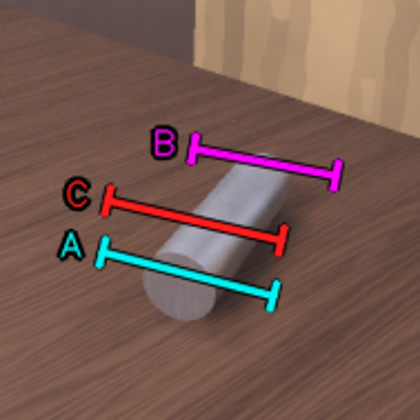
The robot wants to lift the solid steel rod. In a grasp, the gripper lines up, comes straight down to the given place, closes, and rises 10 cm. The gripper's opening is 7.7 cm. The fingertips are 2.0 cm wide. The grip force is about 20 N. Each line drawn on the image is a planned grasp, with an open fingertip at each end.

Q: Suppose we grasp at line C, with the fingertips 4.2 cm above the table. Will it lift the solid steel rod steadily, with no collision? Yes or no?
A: No
